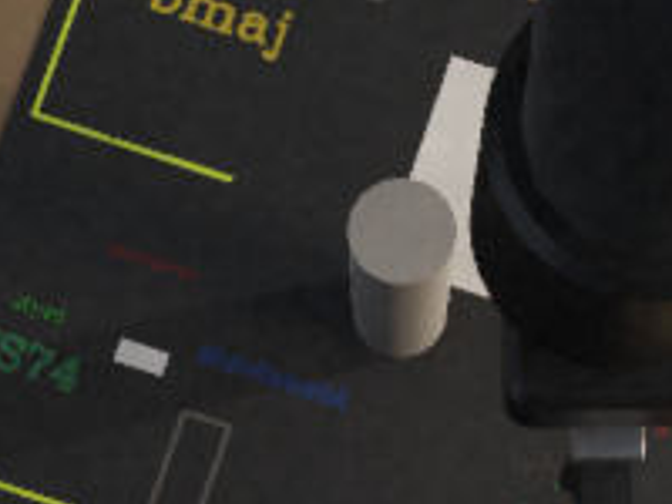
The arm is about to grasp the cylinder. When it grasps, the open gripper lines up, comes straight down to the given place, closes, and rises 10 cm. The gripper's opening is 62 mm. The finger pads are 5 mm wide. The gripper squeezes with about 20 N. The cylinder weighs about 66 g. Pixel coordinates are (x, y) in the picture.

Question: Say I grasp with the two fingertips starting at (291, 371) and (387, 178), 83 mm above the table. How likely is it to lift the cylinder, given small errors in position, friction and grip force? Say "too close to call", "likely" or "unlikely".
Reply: unlikely
